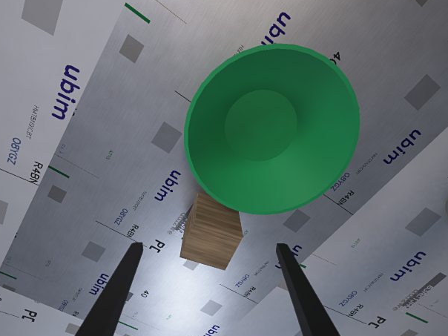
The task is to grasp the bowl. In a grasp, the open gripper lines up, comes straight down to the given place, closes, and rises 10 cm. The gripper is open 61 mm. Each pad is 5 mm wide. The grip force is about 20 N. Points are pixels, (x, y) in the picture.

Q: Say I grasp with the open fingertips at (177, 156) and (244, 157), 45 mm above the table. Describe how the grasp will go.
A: It swings in the fingers, since they grip too far from its center of mass.
